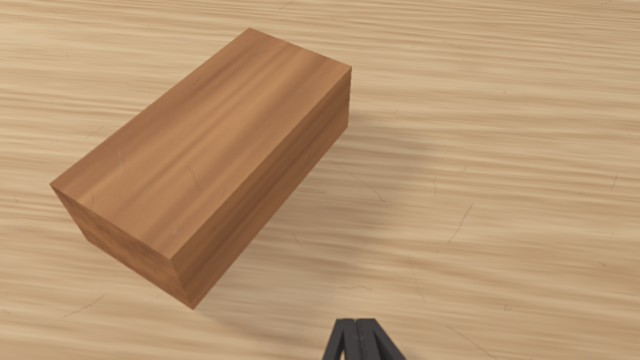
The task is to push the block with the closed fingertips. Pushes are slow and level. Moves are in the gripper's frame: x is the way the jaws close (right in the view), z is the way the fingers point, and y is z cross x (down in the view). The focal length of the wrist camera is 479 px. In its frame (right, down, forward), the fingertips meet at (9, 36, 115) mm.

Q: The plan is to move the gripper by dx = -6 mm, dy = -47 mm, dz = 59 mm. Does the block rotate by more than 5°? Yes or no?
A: Yes

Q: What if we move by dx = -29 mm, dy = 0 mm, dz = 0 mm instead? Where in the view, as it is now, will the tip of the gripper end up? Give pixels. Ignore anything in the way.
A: (236, 329)
